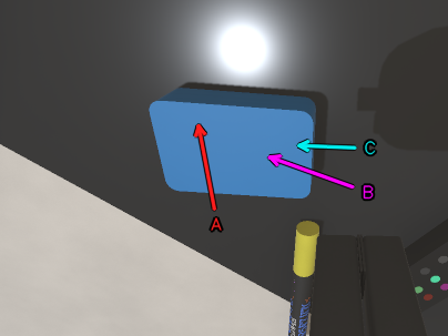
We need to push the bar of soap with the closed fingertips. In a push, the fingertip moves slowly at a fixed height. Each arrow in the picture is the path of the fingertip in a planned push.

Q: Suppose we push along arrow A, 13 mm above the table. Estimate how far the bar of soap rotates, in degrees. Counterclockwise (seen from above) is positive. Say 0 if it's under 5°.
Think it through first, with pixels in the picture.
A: The push goes from [214, 208] to [198, 126].
In the picture, it goes mostly up.
The center of mass is at [241, 144].
The push's line passes left of the center of mass.
Pushing up, left of the center of mass, turns it clockwise.
Answer: -34
